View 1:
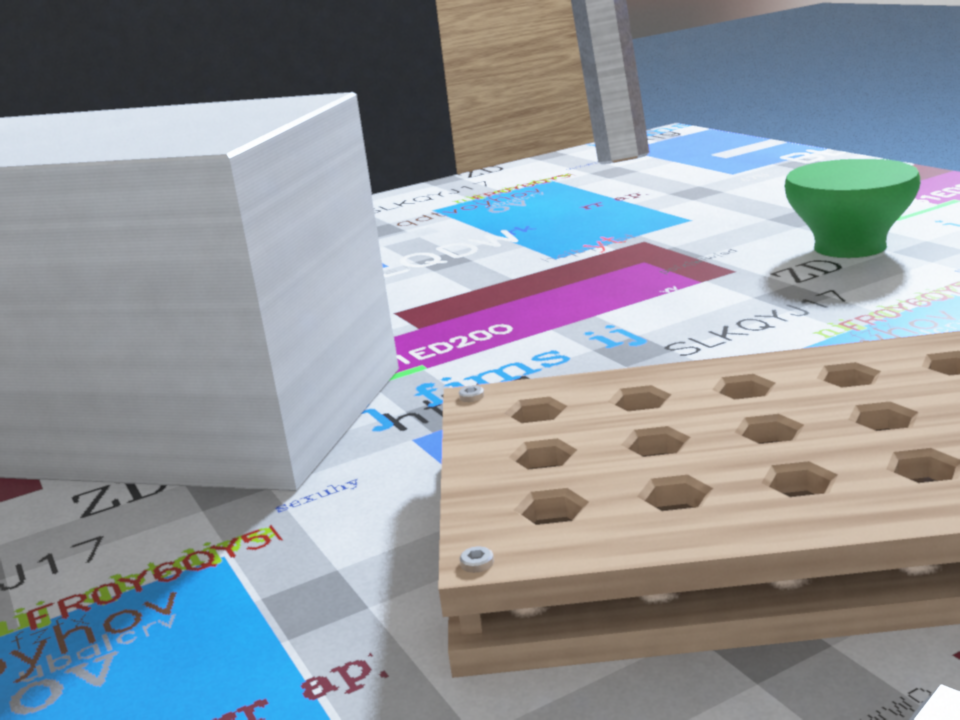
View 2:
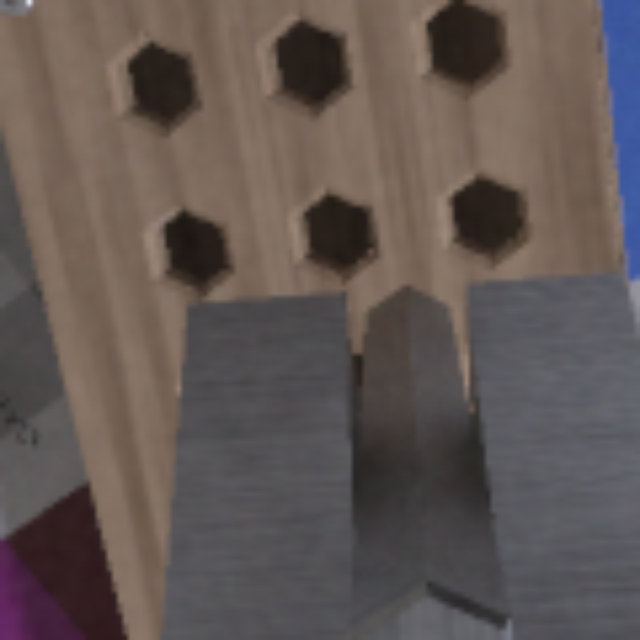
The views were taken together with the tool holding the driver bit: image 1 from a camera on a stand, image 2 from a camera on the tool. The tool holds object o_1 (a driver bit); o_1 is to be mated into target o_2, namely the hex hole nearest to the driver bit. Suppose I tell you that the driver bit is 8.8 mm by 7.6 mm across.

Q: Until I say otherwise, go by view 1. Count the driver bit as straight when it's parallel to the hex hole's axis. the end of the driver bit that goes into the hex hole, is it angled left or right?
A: right
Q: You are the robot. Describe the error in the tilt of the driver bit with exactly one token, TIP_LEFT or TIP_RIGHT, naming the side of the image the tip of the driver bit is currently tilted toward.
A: TIP_RIGHT
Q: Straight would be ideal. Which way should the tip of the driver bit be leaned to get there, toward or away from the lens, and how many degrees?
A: Away from the lens, 10°
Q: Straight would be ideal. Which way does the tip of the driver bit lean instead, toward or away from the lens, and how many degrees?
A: Toward the lens, 10°
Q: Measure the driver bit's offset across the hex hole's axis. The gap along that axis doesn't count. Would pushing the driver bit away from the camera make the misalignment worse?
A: No
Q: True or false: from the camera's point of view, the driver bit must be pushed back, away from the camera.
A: True
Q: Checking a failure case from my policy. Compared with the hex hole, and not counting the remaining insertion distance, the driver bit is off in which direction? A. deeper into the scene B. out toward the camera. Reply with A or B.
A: B
